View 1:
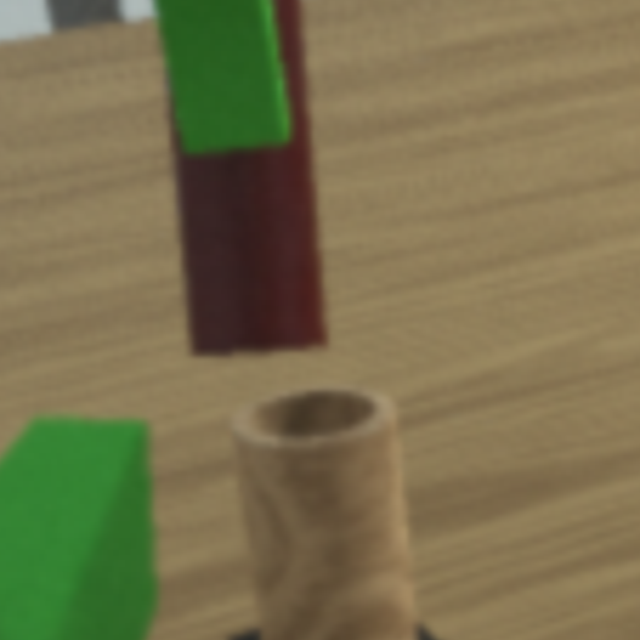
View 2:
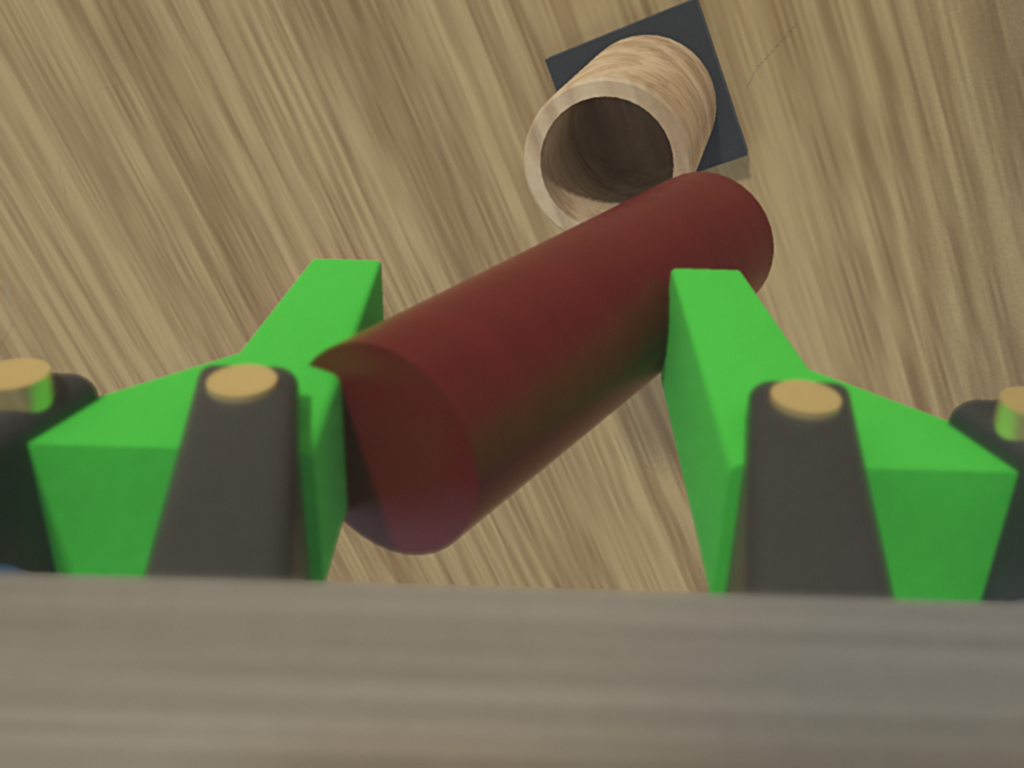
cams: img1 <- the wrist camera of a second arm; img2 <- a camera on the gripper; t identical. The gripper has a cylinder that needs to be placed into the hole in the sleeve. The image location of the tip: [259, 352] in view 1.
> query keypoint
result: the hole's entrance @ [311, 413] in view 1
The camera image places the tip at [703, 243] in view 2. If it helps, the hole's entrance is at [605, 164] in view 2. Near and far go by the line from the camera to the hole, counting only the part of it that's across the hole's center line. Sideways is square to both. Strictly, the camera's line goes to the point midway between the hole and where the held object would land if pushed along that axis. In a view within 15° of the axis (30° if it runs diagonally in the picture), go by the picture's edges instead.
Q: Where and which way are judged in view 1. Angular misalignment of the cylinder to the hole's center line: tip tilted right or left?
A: left

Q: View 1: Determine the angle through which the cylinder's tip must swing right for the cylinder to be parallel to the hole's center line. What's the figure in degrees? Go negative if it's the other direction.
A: 3

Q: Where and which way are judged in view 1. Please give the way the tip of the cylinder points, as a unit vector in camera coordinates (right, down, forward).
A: [0.07, 0.98, 0.17]

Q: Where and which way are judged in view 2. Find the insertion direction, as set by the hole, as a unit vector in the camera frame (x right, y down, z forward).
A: [0.25, -0.43, 0.87]

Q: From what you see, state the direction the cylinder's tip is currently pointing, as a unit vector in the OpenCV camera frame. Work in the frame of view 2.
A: [0.53, -0.35, 0.77]

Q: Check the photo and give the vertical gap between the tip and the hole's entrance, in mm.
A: 14.0 mm

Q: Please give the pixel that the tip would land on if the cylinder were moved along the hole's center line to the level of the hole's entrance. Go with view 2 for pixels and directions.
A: [714, 209]

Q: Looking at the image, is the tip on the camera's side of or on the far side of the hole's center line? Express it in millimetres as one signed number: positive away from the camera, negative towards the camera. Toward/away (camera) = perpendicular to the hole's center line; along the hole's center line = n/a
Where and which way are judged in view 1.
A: -14.1

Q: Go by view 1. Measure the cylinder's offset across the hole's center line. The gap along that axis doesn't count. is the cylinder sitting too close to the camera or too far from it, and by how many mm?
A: too close to the camera, 14.1 mm

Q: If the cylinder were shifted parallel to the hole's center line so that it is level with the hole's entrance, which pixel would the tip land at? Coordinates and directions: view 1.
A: [273, 457]

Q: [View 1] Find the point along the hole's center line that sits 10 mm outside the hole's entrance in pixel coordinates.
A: [303, 342]

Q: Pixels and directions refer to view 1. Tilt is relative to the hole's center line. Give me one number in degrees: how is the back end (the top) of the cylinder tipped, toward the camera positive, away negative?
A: -17°

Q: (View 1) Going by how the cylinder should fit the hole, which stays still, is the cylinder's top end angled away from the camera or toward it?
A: The top end is angled 17 degrees away from the camera.

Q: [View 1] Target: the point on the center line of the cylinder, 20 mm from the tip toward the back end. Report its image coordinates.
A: [245, 186]
